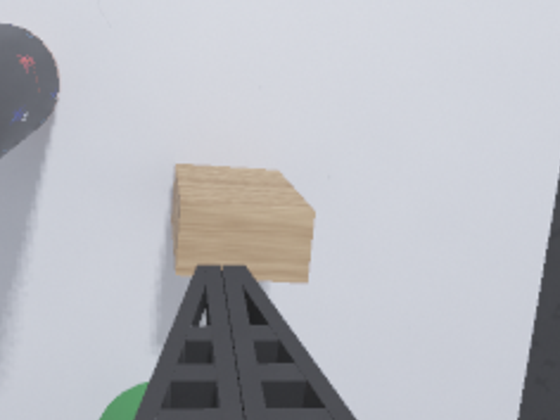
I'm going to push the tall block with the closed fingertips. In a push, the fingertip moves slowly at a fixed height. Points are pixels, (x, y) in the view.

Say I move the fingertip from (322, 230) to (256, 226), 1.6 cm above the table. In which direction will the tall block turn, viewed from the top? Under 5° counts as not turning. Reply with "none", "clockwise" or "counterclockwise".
clockwise
